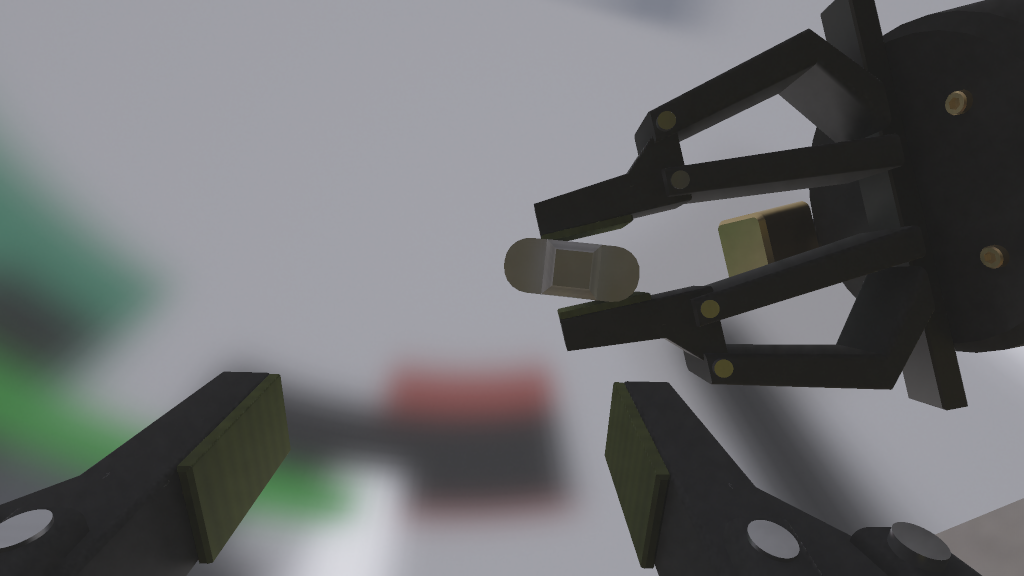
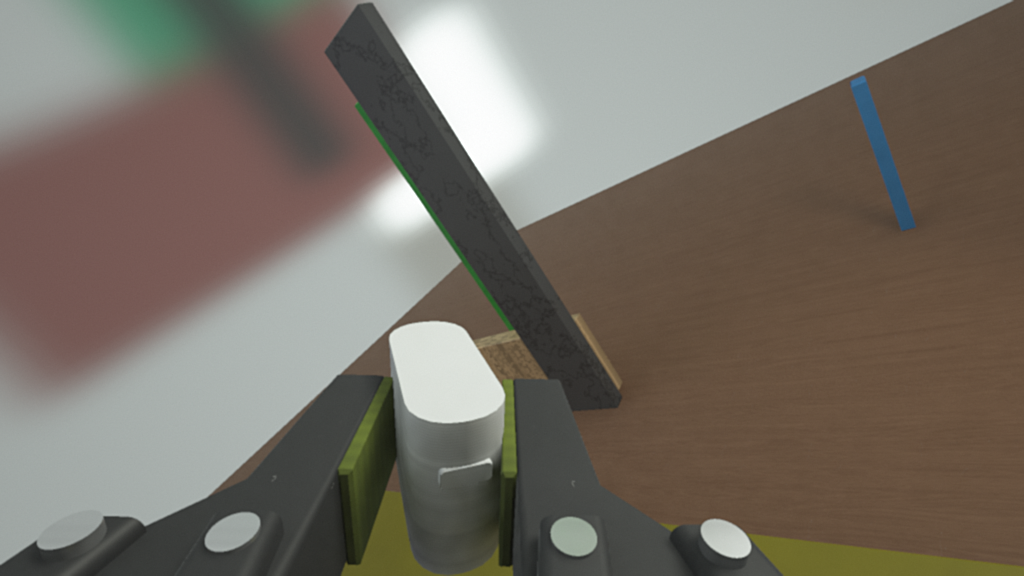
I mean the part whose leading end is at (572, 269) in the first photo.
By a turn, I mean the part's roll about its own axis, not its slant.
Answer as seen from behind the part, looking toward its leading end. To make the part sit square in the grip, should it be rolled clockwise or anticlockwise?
clockwise

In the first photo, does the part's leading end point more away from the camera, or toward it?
toward

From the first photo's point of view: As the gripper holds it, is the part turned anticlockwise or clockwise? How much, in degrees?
clockwise, 19°
